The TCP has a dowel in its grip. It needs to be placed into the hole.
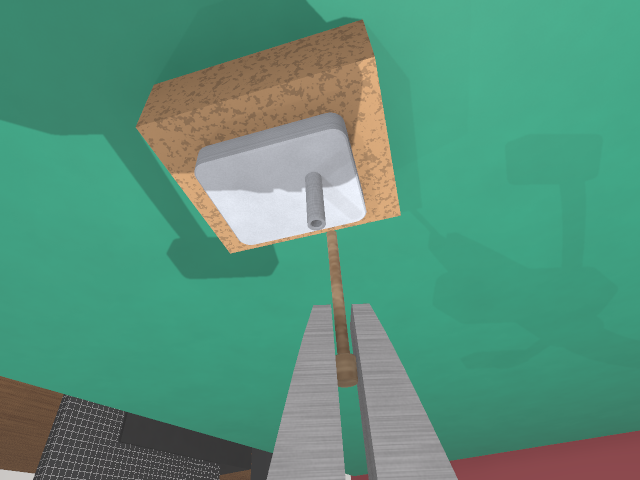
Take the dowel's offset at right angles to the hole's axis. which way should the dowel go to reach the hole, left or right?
left
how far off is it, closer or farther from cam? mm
closer, 1 mm
